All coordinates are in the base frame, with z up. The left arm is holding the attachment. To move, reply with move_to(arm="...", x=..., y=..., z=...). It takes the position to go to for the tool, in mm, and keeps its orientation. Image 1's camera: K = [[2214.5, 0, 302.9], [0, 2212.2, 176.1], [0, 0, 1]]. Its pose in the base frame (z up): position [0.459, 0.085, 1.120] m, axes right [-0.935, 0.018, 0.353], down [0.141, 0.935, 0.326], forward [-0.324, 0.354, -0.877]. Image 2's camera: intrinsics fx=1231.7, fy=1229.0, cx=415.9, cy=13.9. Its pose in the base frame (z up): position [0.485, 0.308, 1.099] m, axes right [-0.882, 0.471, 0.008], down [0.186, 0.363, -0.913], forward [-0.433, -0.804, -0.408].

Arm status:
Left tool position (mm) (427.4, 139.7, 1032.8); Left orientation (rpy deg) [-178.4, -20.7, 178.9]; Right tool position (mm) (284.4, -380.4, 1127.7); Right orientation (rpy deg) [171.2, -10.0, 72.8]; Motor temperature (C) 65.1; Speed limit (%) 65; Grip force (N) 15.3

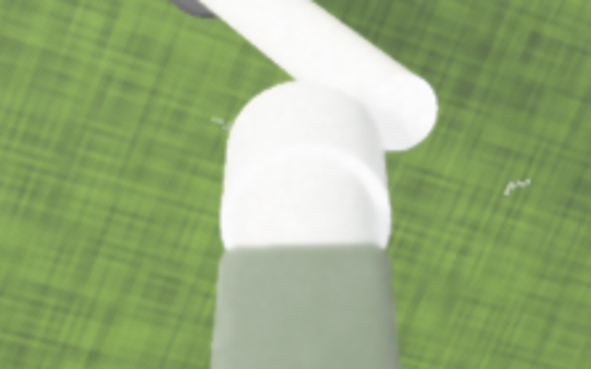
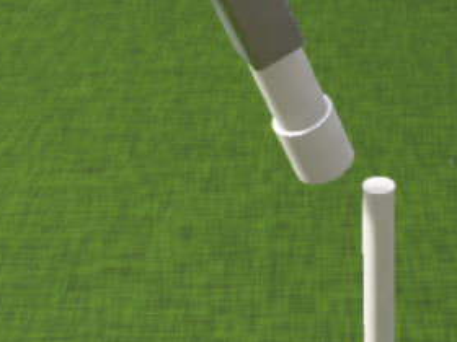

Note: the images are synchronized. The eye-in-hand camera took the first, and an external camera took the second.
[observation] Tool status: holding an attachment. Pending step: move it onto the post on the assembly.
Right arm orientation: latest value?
[171.2, -10.0, 72.8]
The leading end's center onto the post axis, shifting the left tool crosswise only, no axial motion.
move_to(arm="left", x=417.5, y=140.4, z=1032.8)
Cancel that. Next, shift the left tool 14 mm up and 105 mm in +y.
move_to(arm="left", x=427.4, y=244.7, z=1046.8)
